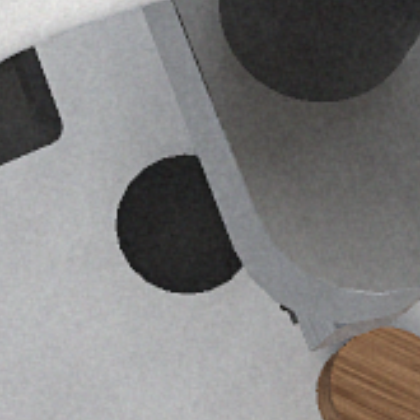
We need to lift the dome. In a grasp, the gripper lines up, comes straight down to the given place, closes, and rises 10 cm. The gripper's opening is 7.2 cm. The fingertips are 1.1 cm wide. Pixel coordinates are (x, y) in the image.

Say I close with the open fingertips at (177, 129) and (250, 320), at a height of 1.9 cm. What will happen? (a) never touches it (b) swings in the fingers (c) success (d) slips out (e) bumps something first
d
